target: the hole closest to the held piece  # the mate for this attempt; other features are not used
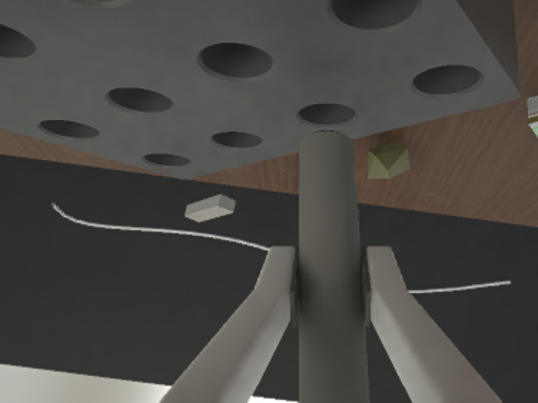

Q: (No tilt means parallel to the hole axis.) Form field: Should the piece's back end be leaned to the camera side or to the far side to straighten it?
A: The back end should be leaned 15° to the far side.

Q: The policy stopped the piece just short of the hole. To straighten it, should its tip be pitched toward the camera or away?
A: Its tip should be pitched toward the camera.

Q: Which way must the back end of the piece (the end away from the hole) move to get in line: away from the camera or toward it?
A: Away from the camera

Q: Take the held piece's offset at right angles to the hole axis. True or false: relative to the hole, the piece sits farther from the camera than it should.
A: False
